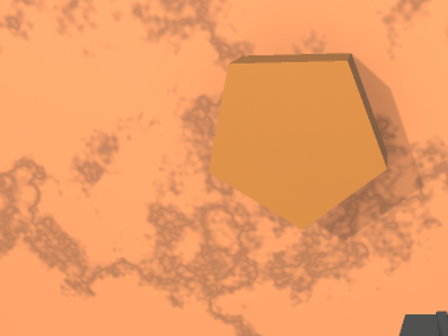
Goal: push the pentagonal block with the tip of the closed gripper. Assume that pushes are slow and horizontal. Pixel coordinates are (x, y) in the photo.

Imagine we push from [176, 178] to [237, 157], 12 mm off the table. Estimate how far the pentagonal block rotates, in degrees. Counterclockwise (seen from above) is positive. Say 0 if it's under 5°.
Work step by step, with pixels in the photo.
In the photo, it goes mostly right.
The center of mass is at [298, 134].
The push's line passes through the center of mass.
Pushing right, through the center of mass, slides it with almost no turn.
Answer: 0
